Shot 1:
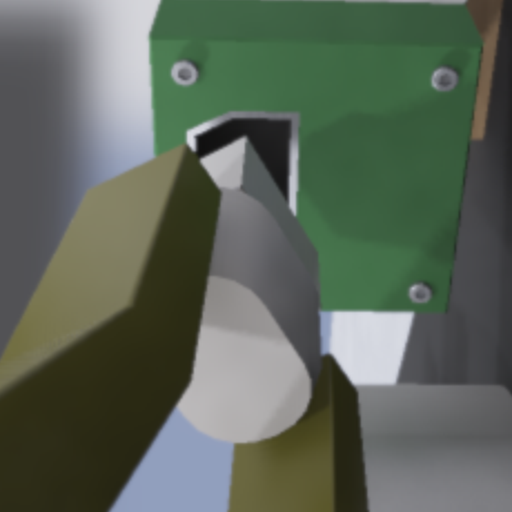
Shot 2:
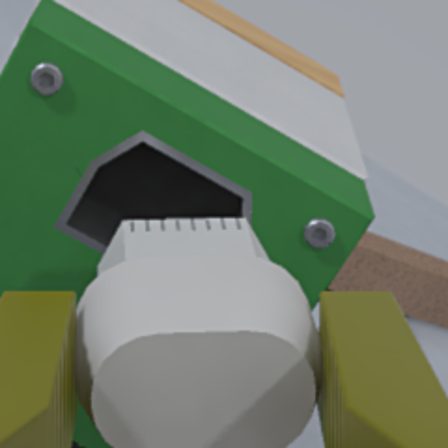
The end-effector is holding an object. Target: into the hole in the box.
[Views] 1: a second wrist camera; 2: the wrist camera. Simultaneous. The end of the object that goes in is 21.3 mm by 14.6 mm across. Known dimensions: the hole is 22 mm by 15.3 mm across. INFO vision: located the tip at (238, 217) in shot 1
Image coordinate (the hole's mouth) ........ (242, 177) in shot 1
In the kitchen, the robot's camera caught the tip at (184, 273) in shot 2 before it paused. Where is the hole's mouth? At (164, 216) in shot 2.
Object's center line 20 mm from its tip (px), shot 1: (230, 295)
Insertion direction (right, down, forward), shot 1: [-0.02, -0.46, 0.89]
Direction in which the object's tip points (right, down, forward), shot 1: [-0.02, -0.38, 0.92]
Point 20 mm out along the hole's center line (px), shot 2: (159, 269)
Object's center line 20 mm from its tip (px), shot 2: (195, 343)
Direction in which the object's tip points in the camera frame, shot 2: [-0.07, -0.45, 0.89]
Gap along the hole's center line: 16 mm
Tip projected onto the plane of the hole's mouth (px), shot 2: (186, 230)
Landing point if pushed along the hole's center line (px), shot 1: (243, 159)

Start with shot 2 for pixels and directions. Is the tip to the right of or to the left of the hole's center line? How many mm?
3 mm right

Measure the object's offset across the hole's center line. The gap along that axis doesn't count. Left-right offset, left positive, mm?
-3 mm

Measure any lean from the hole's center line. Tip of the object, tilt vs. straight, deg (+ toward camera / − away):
2°

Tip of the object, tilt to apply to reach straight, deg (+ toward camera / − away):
-2°

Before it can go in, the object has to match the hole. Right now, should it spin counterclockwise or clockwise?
clockwise

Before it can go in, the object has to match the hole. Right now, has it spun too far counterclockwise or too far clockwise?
counterclockwise

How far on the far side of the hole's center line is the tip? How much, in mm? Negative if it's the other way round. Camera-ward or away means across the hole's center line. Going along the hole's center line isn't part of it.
2

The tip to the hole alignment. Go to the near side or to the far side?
Near side

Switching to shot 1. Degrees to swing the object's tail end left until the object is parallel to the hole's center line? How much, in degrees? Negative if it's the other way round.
-1

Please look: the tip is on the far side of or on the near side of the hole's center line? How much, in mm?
4 mm to the near side

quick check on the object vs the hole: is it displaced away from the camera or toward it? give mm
toward the camera, 4 mm
